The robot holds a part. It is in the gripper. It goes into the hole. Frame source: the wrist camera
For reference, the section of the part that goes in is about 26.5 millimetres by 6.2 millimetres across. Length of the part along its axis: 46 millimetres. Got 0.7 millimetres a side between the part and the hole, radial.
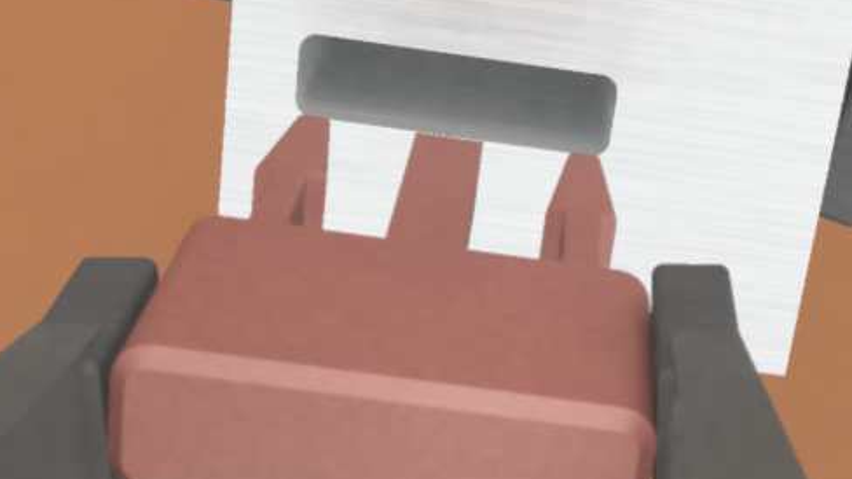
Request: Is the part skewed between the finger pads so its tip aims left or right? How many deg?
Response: 0 degrees

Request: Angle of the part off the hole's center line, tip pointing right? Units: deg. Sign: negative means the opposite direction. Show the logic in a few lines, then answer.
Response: Tip at (445, 172)
30 mm back along its center line: (407, 335)
If it were straight, that would be at (409, 335)
The difference has a component of 1.4 px left
At about 15.83 px/mm, that's 1.4 / 15.83 = 0.1 mm
Its rear end leans asin(0.1 / 30) = 0° that way
Answer: 0

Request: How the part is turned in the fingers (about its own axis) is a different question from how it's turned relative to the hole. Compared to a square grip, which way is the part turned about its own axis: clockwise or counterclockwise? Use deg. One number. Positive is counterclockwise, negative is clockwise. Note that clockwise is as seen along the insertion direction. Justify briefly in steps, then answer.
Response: Across its tip, its midline runs from (293, 151) to (595, 193)
Square in the fingers, that would run from (293, 170) to (597, 174)
So it's rolled about 8° clockwise
Answer: -8

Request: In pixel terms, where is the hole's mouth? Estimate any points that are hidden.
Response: (456, 96)

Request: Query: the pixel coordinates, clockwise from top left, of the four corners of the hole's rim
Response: (300, 31), (620, 77), (607, 158), (293, 114)

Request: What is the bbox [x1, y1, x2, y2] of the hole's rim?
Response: [293, 31, 620, 158]

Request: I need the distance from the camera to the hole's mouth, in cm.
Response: 16.2 cm

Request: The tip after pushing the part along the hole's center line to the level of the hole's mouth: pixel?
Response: (461, 100)
